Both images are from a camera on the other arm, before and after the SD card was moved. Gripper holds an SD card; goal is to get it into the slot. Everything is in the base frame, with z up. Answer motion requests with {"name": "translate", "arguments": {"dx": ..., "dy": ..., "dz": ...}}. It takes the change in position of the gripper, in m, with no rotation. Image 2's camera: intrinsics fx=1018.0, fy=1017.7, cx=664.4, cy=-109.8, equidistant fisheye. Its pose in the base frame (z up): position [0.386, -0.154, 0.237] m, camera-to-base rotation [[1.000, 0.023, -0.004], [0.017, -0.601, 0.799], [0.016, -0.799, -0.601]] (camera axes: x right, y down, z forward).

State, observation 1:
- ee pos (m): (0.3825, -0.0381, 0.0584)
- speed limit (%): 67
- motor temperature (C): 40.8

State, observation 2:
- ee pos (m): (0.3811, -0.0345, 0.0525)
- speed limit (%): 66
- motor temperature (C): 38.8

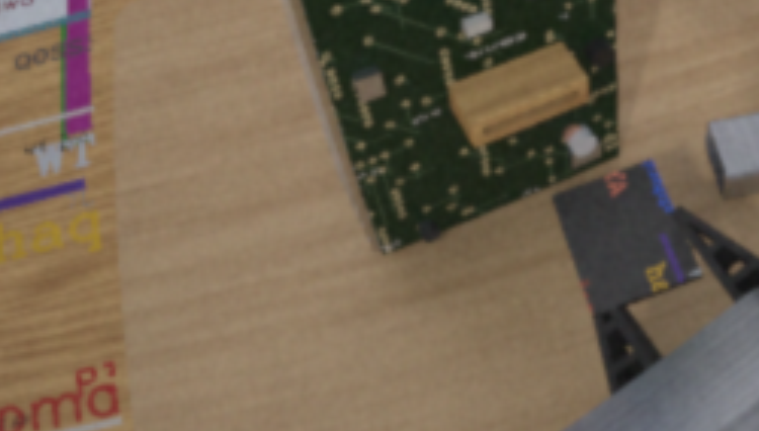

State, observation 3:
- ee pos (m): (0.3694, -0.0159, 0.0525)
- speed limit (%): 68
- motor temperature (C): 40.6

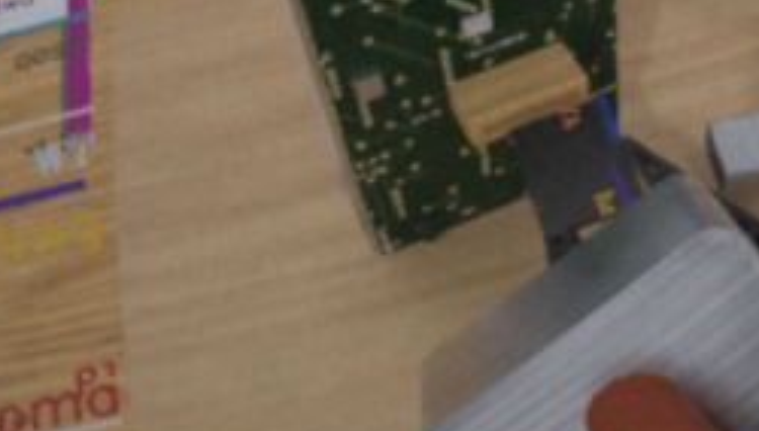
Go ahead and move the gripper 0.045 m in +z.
{"name": "translate", "arguments": {"dx": 0.0000, "dy": 0.0000, "dz": 0.0450}}
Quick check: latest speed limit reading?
68%
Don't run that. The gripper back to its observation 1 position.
{"name": "translate", "arguments": {"dx": 0.0131, "dy": -0.0222, "dz": 0.0059}}
